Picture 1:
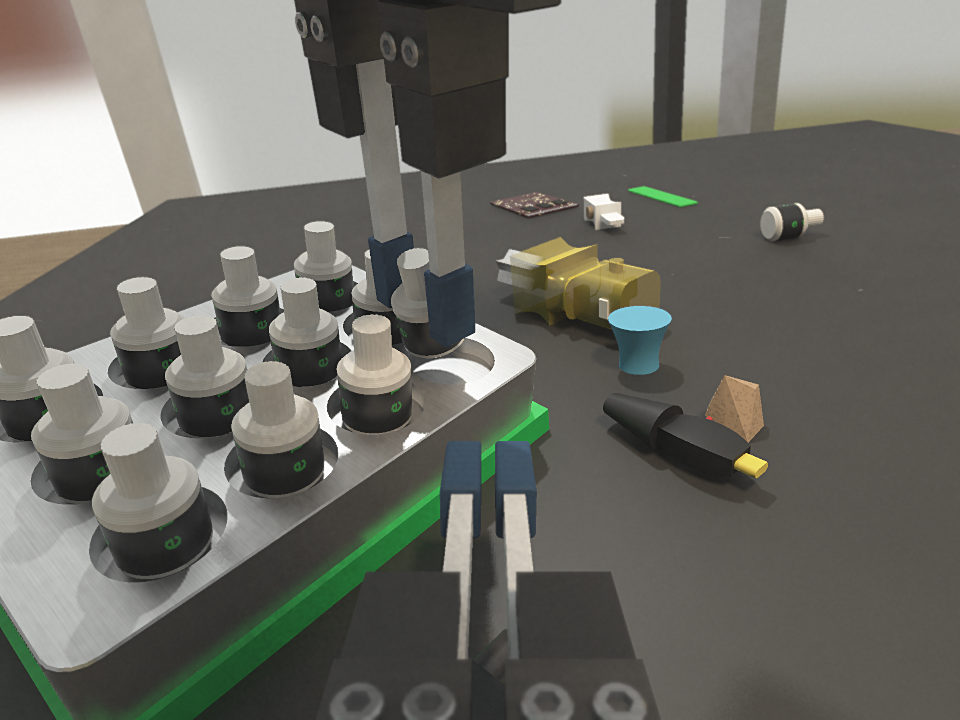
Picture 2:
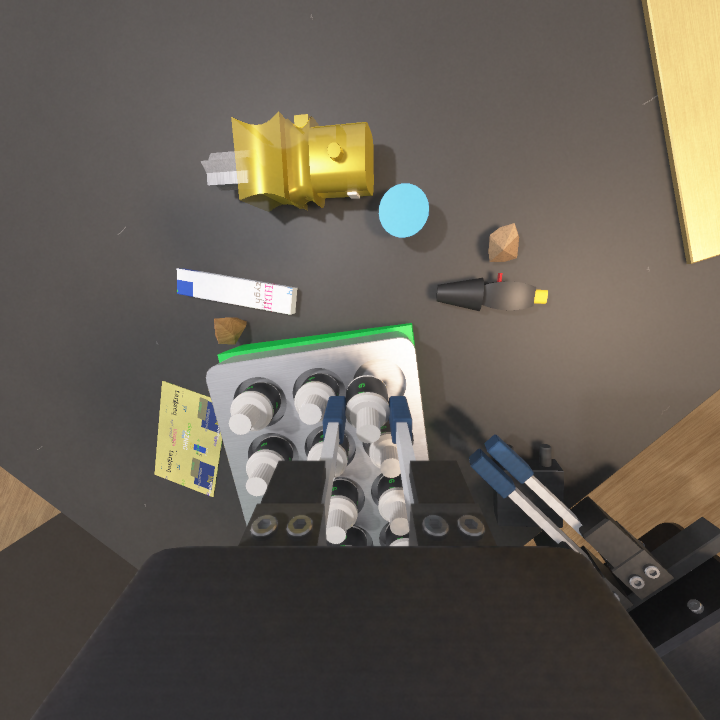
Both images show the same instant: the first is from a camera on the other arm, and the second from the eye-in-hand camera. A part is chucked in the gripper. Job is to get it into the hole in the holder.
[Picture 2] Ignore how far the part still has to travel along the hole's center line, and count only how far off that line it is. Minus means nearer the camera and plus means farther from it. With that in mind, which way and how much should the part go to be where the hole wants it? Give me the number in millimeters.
-1 mm
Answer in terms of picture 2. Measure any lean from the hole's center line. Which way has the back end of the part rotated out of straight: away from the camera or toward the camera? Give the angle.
Away from the camera, 15°
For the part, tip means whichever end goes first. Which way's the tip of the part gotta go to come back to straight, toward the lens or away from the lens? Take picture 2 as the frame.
Away
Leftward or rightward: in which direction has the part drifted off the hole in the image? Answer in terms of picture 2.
Leftward
